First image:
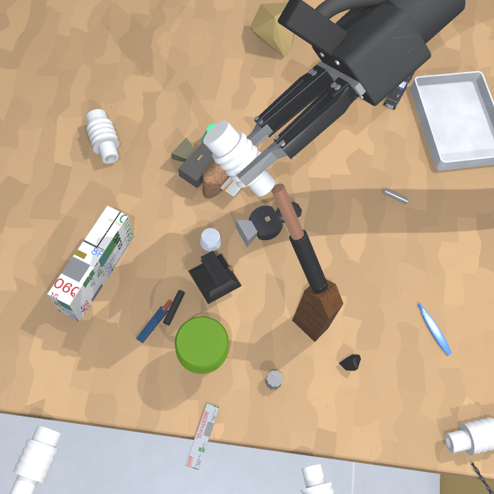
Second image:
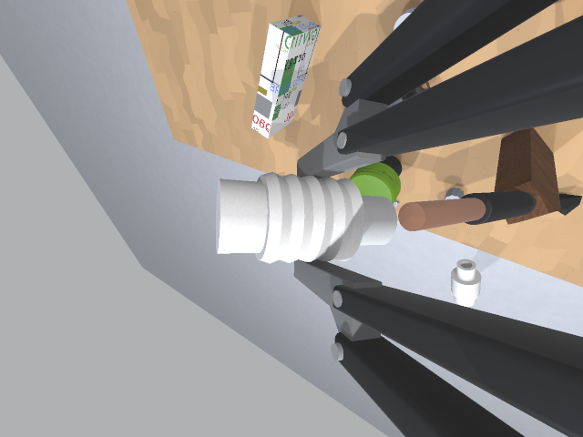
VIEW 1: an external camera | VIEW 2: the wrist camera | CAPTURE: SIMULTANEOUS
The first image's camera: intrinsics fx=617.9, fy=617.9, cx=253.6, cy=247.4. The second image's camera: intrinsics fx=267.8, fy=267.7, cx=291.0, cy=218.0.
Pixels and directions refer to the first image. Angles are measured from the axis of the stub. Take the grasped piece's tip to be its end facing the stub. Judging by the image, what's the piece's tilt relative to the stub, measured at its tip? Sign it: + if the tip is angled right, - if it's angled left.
16°
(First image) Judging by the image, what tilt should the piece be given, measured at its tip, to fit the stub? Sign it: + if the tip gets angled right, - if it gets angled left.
-16°
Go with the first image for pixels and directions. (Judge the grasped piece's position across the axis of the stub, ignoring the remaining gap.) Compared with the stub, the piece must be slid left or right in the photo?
Right
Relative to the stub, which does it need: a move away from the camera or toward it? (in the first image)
away
